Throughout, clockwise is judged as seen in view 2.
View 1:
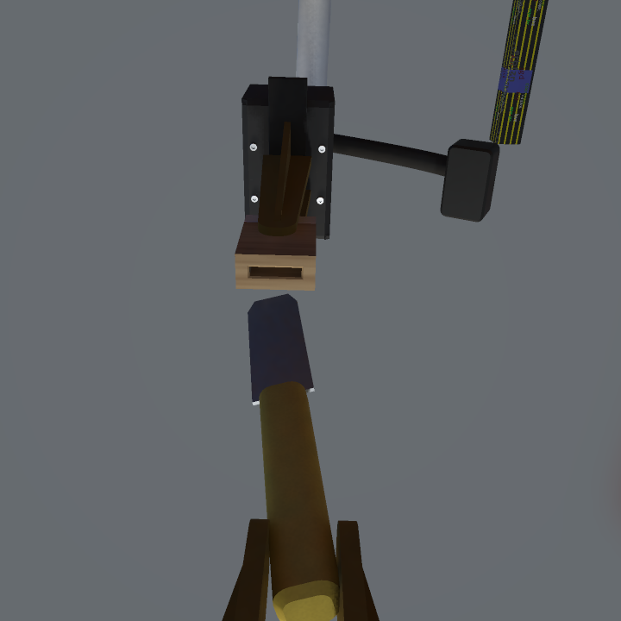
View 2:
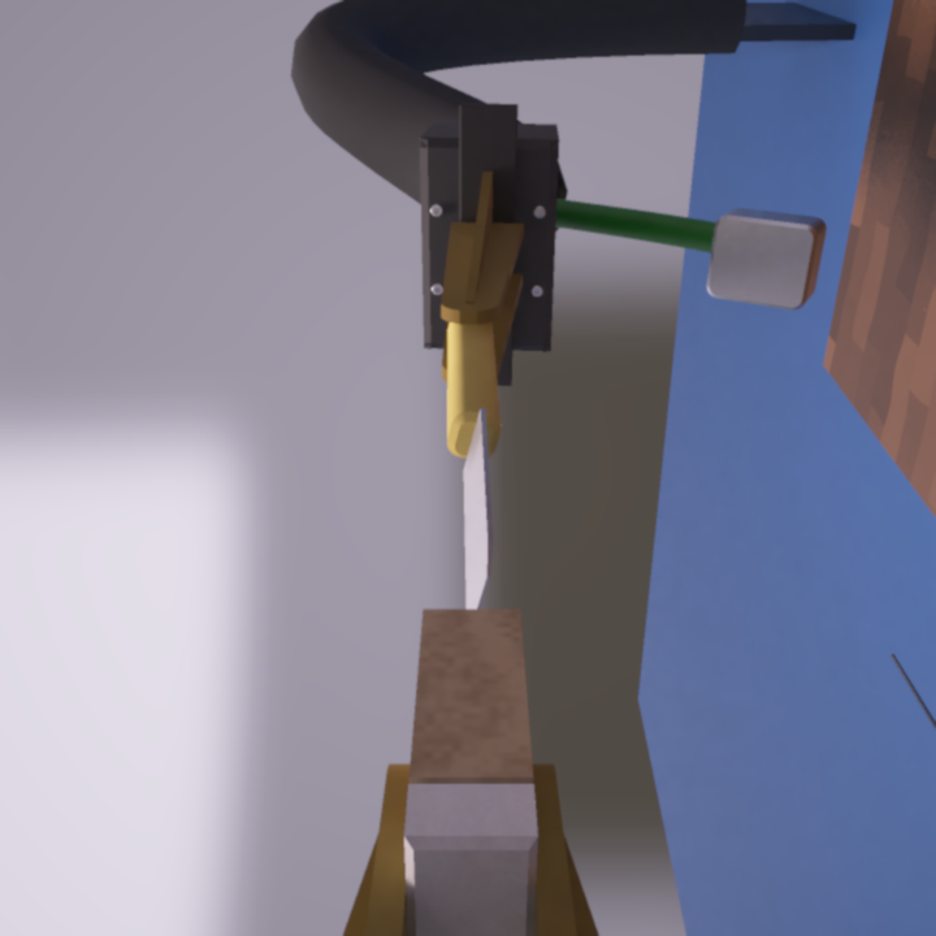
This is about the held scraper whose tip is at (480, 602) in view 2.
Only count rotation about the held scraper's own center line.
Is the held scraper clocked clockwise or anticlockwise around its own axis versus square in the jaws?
Clockwise
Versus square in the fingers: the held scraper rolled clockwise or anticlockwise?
Clockwise
